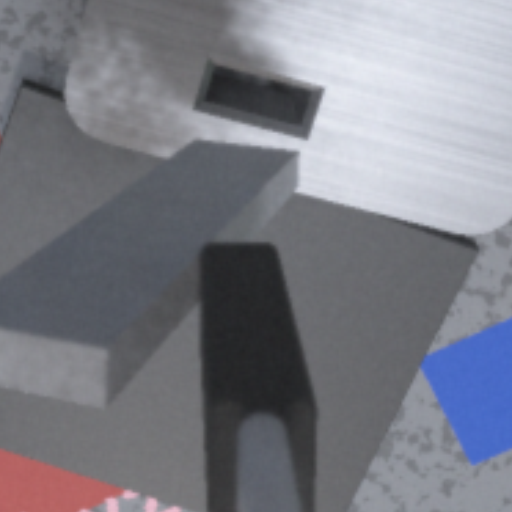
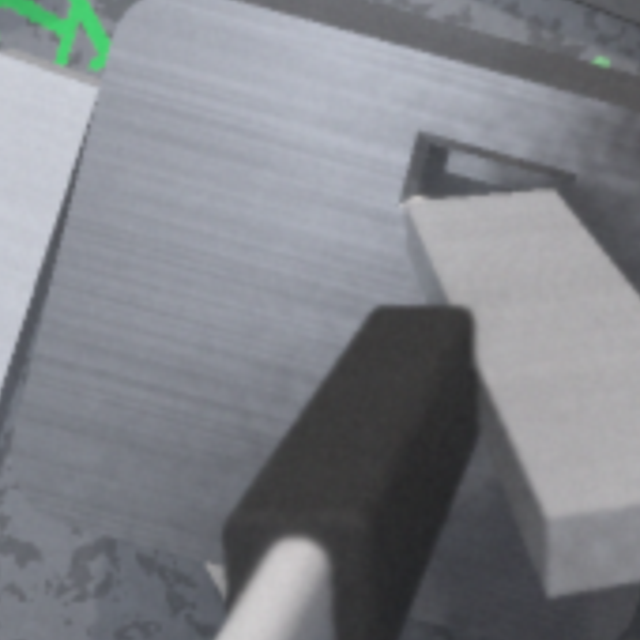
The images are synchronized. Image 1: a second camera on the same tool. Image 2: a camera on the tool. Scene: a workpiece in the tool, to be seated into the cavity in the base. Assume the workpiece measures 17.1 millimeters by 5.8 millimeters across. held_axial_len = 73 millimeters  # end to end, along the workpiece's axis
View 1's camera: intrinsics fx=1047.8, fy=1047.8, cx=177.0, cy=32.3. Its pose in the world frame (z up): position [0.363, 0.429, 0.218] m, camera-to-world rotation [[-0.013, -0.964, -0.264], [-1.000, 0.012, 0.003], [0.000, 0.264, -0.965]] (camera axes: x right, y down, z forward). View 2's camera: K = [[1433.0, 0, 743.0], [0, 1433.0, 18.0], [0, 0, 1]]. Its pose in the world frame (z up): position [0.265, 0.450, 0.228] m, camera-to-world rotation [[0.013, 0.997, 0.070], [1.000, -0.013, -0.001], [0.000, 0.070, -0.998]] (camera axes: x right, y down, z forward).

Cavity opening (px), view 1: (258, 98)
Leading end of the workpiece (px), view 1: (246, 162)
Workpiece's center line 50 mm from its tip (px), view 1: (119, 275)
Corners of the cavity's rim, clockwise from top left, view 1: (215, 67), (313, 93), (301, 129), (204, 104)
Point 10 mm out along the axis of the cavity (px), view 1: (263, 117)
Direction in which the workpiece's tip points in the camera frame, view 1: [0.35, -0.14, 0.93]
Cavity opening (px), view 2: (487, 190)
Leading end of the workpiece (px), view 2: (480, 219)
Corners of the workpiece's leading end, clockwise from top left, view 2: (404, 202), (553, 189), (553, 236), (406, 250)
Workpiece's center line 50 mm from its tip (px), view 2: (587, 399)
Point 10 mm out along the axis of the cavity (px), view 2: (473, 205)
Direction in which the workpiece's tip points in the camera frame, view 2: [-0.35, -0.17, 0.92]
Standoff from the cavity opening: 26 mm
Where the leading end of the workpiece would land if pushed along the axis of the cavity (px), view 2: (516, 178)
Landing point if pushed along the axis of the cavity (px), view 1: (236, 107)

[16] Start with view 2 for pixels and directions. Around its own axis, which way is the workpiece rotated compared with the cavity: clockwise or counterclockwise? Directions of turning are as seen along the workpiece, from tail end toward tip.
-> Counterclockwise

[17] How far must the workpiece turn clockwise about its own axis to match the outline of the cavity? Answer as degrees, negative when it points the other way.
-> 16

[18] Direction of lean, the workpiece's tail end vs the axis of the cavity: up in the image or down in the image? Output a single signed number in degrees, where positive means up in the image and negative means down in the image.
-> -6

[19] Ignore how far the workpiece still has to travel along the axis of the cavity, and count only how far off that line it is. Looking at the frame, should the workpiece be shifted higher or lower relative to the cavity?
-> Lower

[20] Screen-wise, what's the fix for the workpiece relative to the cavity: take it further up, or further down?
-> Take it further down on the screen.

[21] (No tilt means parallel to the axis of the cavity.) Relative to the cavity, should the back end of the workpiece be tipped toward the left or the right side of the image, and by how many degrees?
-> Toward the left side, 20 degrees

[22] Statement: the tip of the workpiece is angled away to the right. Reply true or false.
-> false

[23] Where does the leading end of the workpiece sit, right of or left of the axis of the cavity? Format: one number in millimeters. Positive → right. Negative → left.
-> 4

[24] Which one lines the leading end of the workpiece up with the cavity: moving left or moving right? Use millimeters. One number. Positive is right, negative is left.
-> -4

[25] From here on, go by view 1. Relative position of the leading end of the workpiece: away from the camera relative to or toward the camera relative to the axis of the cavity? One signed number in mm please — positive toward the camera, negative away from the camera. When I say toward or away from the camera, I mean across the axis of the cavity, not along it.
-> -1
